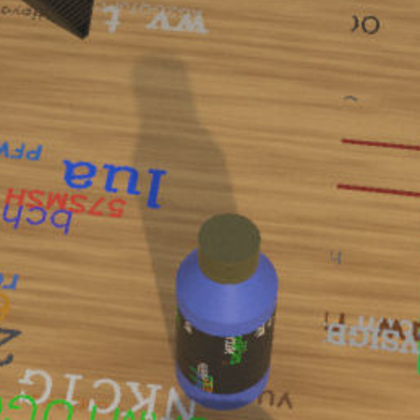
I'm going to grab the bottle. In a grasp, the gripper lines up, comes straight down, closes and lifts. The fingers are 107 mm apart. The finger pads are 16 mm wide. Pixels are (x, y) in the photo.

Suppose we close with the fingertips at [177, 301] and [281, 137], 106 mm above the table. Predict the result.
It's held firmly, and lifts cleanly.
